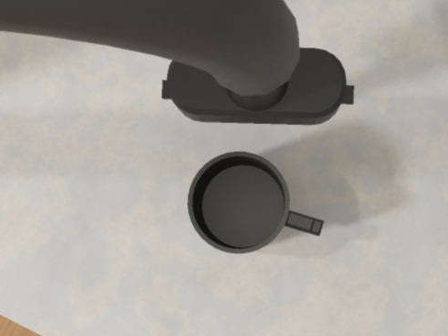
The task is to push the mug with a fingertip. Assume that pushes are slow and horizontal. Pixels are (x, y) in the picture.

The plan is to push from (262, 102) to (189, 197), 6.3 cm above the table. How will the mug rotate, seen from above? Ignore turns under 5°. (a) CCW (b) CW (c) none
a
